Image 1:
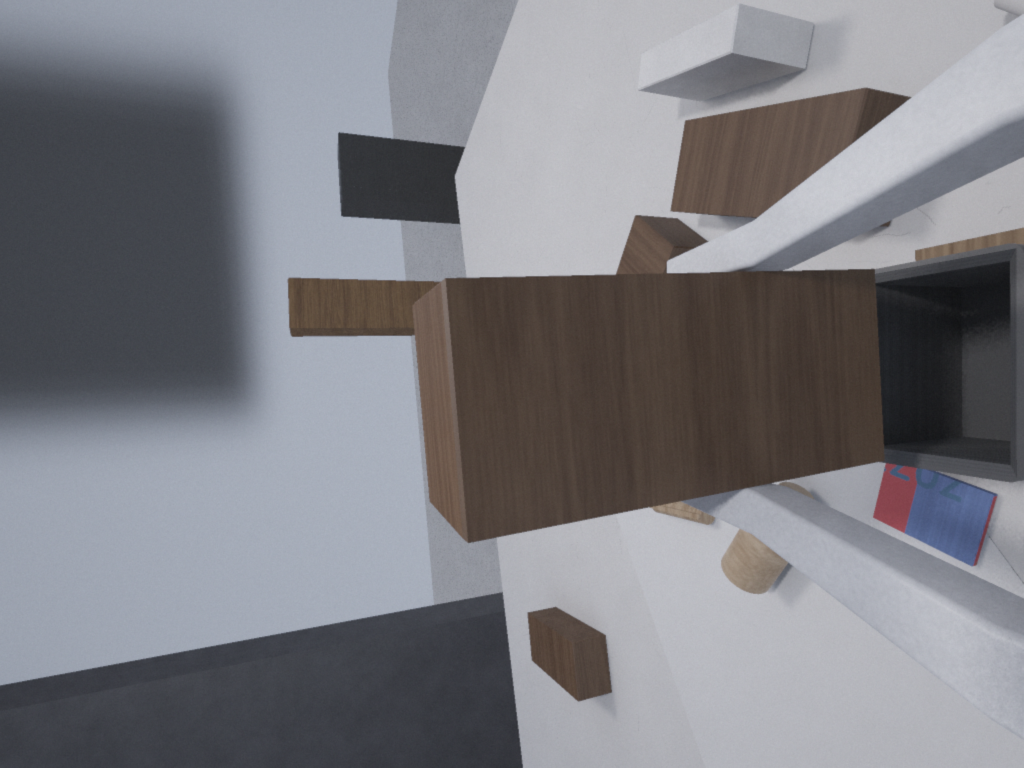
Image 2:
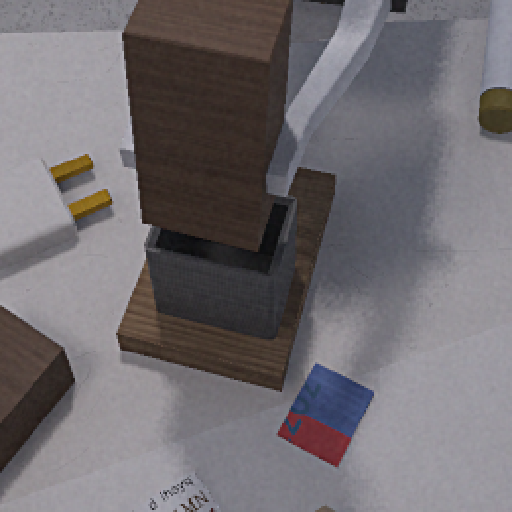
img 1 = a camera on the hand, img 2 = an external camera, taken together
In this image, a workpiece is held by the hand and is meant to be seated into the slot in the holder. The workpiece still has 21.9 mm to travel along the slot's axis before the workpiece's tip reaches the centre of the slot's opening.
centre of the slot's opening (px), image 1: [926, 365]
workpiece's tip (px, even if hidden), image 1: [822, 366]
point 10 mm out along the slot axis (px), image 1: [896, 366]
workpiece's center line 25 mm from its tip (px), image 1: [735, 375]
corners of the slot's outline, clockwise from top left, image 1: [863, 283], [1004, 260], [1004, 466], [865, 447]
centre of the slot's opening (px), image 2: [221, 223]
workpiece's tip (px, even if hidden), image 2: [210, 205]
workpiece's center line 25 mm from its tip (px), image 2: [210, 160]
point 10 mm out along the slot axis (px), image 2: [220, 206]
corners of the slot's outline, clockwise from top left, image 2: [178, 179], [288, 202], [268, 270], [153, 243]
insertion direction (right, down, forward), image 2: [0.08, 0.63, 0.77]
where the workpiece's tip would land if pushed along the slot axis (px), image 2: [213, 241]
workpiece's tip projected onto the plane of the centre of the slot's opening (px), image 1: [889, 364]
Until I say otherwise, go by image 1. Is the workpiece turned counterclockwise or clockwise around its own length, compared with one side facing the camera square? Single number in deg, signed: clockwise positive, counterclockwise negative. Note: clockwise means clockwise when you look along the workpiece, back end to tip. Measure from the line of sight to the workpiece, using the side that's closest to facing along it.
4
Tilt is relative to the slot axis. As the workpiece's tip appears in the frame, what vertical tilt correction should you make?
Tip tilted down
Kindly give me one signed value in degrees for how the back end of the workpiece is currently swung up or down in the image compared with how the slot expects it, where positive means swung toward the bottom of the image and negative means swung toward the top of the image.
+3°
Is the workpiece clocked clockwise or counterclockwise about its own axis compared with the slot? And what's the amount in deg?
0°
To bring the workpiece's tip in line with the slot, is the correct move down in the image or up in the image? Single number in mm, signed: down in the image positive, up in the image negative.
0.6
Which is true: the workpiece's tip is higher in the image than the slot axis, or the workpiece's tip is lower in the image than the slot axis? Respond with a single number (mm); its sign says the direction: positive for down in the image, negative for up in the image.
-0.6
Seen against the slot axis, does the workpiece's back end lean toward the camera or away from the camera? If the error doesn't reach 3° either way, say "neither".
neither
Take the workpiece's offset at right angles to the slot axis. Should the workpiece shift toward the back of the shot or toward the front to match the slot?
Toward the front
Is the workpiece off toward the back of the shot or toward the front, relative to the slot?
Toward the back
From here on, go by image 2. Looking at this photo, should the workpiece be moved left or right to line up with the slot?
It should be moved right.
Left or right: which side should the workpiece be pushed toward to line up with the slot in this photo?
right
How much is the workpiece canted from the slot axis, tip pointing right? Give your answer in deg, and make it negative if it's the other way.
-3
